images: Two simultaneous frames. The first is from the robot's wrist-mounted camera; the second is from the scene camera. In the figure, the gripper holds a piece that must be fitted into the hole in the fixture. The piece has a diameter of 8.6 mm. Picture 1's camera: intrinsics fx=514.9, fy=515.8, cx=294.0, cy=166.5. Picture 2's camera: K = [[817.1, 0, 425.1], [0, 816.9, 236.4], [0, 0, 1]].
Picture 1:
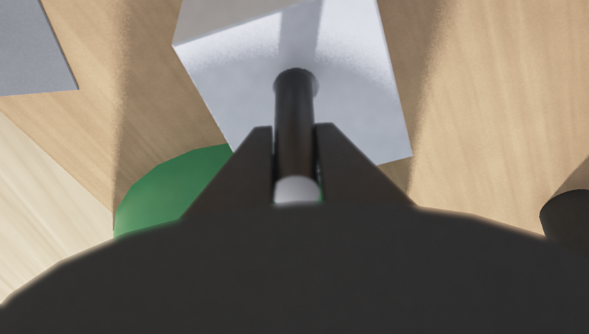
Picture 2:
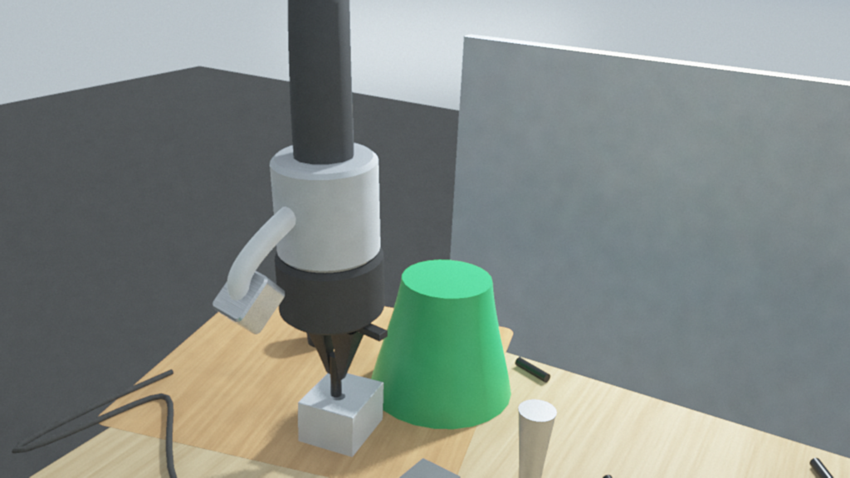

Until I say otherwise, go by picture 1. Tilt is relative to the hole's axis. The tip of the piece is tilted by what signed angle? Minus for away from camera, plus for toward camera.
-3°

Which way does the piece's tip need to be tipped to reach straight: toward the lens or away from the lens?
Toward the lens, by 3°.

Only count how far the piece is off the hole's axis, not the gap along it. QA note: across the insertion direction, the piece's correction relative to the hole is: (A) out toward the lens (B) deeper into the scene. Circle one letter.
B

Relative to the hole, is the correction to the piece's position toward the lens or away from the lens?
Away from the lens
